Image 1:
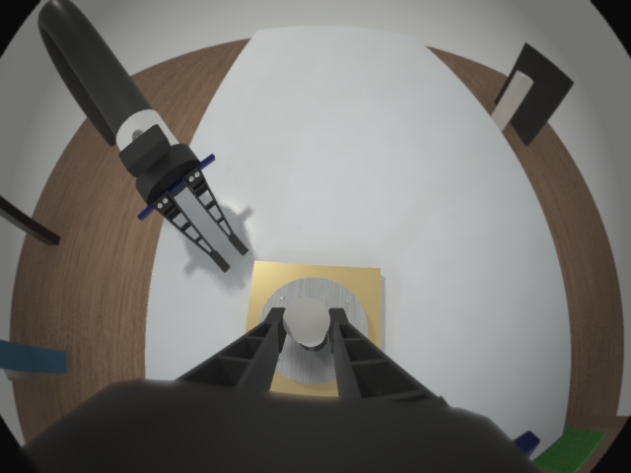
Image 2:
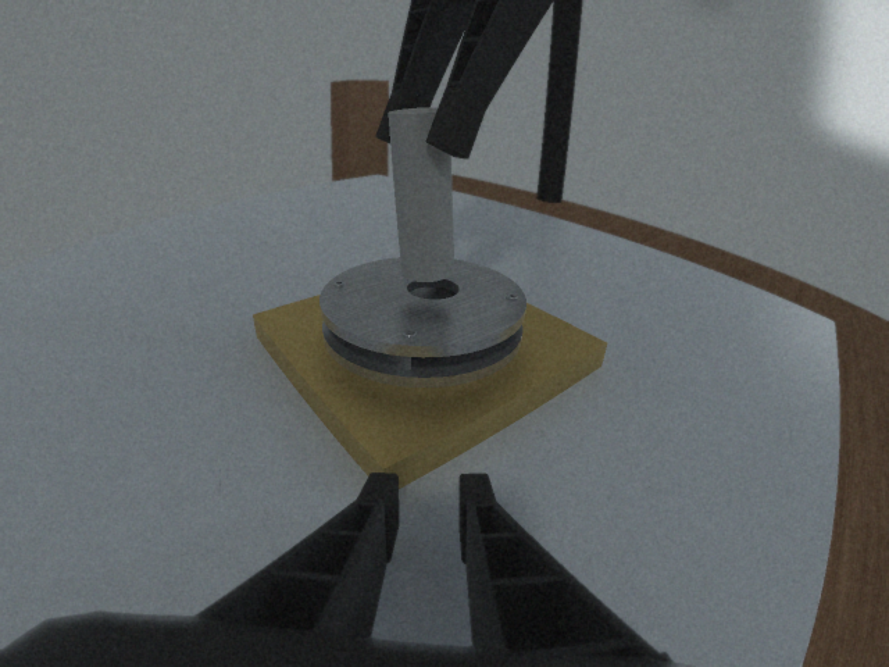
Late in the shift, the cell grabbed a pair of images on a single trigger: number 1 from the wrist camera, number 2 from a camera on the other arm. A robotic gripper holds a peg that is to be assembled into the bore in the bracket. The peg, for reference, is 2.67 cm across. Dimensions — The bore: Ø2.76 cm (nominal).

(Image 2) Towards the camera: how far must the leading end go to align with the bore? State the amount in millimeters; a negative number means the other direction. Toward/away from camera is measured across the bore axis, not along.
-5.3
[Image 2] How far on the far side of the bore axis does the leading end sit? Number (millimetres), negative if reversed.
-5.3
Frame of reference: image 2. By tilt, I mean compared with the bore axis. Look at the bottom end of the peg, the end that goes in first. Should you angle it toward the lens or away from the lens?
toward
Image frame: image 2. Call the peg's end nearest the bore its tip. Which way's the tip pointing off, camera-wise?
Away from the camera.
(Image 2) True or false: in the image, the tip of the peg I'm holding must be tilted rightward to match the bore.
False
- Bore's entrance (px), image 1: x=313, y=338
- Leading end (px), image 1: x=310, y=332
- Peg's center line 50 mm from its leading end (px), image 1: x=308, y=325
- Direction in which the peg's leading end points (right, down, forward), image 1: [0.01, 0.50, 0.87]
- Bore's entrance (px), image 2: x=433, y=288
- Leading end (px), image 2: x=428, y=269
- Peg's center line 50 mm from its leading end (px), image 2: x=422, y=172
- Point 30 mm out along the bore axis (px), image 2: x=434, y=233
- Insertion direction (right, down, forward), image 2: [-0.04, 0.87, 0.50]
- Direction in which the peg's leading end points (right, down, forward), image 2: [0.04, 0.82, 0.57]
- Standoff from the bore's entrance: 12.3 mm
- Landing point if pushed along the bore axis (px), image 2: x=427, y=292
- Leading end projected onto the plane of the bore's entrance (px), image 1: x=311, y=332
